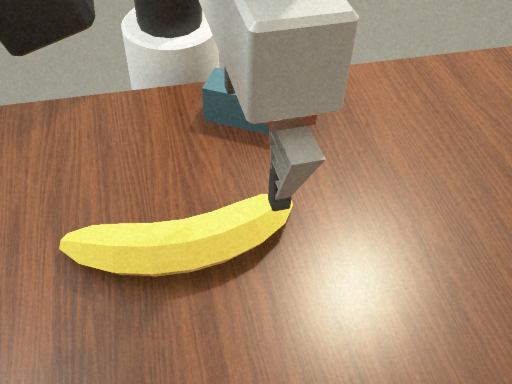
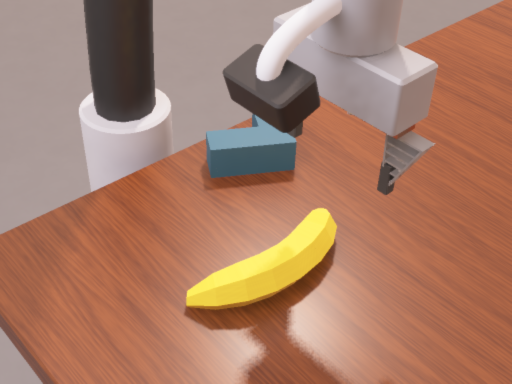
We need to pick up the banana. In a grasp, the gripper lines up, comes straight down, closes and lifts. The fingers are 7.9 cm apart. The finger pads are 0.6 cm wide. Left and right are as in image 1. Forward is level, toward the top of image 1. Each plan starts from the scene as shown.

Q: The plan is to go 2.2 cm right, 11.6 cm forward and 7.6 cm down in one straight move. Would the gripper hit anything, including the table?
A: Yes.

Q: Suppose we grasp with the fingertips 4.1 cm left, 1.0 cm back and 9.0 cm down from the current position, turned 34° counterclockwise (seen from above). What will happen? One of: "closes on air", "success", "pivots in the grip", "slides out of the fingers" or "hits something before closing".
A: success

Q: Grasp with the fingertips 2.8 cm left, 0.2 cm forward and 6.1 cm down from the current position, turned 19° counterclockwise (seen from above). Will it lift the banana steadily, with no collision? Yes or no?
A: No

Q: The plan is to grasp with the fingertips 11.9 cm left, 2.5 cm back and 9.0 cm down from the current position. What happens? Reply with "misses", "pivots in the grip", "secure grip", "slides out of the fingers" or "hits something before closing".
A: misses
